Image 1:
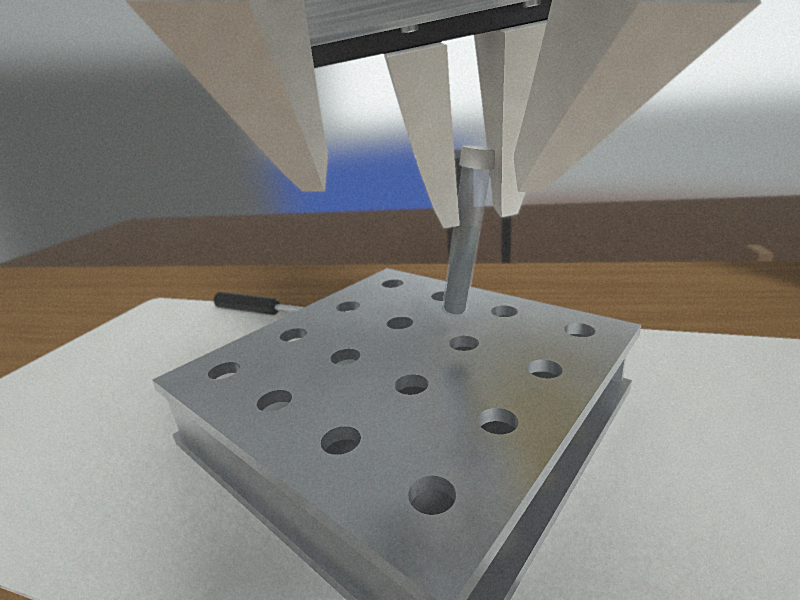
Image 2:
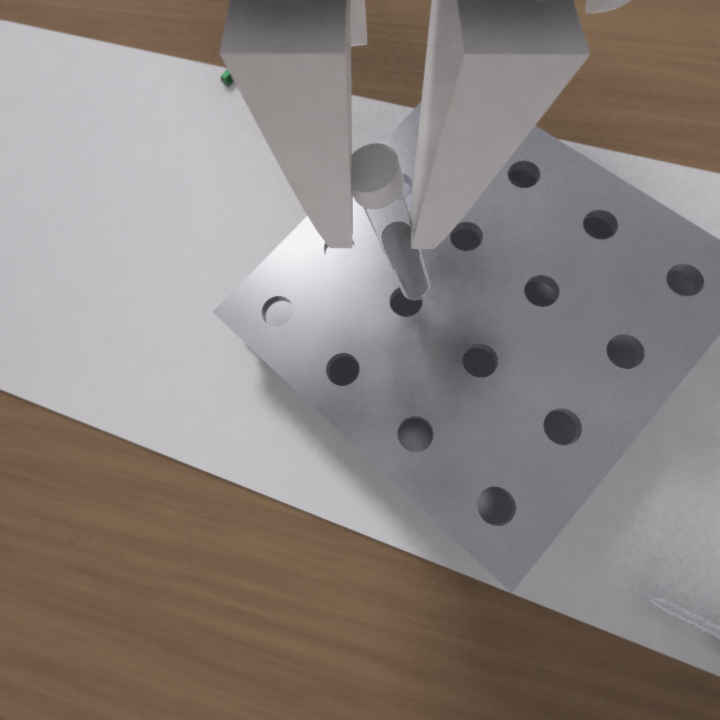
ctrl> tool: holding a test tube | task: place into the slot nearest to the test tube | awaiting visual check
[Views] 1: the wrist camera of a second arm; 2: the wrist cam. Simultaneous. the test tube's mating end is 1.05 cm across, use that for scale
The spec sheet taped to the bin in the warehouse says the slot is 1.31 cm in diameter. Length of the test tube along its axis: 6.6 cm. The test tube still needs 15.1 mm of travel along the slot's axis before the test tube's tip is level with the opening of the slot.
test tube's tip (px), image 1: (454, 311)
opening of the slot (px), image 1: (463, 343)
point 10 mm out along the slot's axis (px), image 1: (463, 322)
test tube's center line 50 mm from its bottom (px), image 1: (472, 193)
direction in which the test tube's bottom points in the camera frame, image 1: [-0.09, 0.91, 0.42]
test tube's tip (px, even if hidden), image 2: (416, 287)
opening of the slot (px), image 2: (406, 301)
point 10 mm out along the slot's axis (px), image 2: (405, 291)
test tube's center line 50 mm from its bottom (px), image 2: (386, 209)
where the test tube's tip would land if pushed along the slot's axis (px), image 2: (415, 303)
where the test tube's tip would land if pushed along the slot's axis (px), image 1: (455, 342)

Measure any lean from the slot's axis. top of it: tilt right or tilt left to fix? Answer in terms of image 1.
left

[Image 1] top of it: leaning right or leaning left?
right

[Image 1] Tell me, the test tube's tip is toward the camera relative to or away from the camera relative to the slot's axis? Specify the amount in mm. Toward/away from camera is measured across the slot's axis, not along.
away, 0.4 mm

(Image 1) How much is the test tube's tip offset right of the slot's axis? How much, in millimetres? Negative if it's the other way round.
-3.8

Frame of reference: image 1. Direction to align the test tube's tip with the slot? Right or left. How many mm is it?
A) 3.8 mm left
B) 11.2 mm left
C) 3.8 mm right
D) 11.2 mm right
C

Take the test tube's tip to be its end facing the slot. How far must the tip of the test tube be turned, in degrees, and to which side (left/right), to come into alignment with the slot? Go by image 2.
10 degrees, left

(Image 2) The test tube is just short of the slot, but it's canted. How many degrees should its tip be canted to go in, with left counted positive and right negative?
+10°

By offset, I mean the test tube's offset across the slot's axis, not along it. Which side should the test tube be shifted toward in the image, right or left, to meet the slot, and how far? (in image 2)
Left, 3.7 mm
